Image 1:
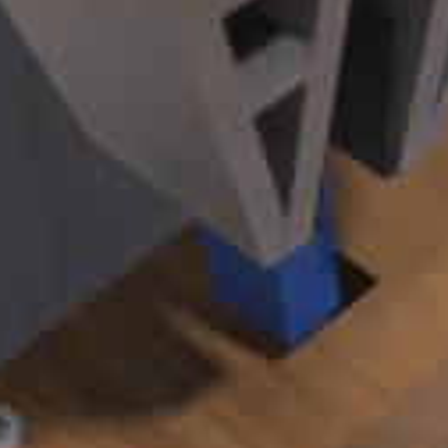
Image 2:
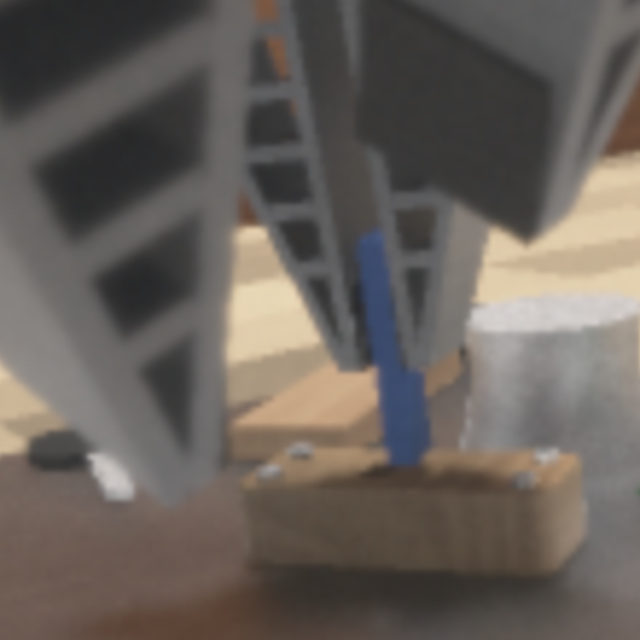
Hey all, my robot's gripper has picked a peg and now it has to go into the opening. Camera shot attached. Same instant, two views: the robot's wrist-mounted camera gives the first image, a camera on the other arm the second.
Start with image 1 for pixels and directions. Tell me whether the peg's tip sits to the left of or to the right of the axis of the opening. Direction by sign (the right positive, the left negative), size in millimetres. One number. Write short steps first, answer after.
Tip at (276, 299), opening at (316, 272)
Gap along the axis ≈ 2.4 mm
Pushed straight in, it lands at (277, 318)
Its miss has a component of 41.5 px to the left
Scale that way ≈ 12.79 px/mm
Offset = 41.5 / 12.79 = 3.2 mm
Final answer: -3.2
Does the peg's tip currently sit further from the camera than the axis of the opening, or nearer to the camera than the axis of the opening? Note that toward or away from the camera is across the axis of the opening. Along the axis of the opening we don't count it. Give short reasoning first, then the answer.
Image 1: tip at (276, 299), opening at (316, 272)
Image 2: tip at (410, 455), opening at (380, 469)
Let g be the gap along the axis, d the offset away from image 1's camera, and s the offset to the right in image 1
s ≈ -3.2 mm
In image 1 it looks -2.0 mm out along the axis: 0.64 g + 0.76 d + 0.01 s = -2.0
In image 2 it looks 1.9 mm out along the axis: 0.96 g - 0.11 d + 0.25 s = 1.9
Solving: g = 2.3 mm, d = -4.5 mm
Final answer: Nearer
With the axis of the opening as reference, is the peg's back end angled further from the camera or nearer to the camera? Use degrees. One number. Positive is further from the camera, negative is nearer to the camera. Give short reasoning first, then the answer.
Tip at (276, 299)
10 mm back along its center line: (261, 205)
If it were straight, that would be at (271, 212)
The difference has a component of 6.9 px further from the camera
At about 10.23 px/mm, that's 6.9 / 10.23 = 0.7 mm
Its back end leans asin(0.7 / 10) = 4° that way, so its tip points nearer to the camera
Final answer: 4
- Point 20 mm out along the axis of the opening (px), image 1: (312, 90)
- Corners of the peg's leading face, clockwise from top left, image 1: (213, 294), (263, 255), (339, 305), (288, 346)
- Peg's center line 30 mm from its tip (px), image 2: (388, 291)
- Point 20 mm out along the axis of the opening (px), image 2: (369, 359)
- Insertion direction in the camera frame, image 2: [0.11, 0.97, 0.22]
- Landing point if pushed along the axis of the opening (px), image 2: (411, 468)
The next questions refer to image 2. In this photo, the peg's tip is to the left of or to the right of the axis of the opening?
Right
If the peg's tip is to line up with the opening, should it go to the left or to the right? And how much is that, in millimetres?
Left, 5.4 mm
